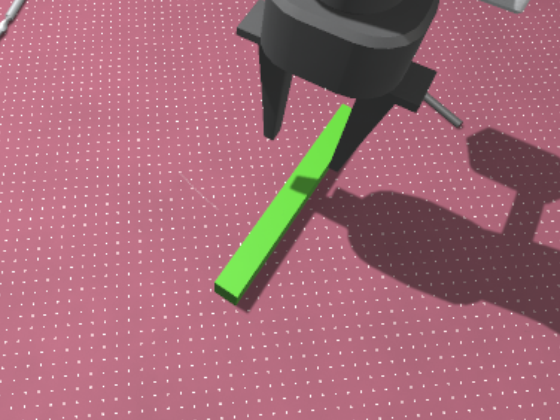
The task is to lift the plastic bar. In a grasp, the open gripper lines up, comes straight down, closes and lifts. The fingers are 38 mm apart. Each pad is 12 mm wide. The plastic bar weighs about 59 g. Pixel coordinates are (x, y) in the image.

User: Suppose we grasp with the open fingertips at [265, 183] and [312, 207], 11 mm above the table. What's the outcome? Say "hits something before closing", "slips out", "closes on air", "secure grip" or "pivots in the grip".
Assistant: secure grip
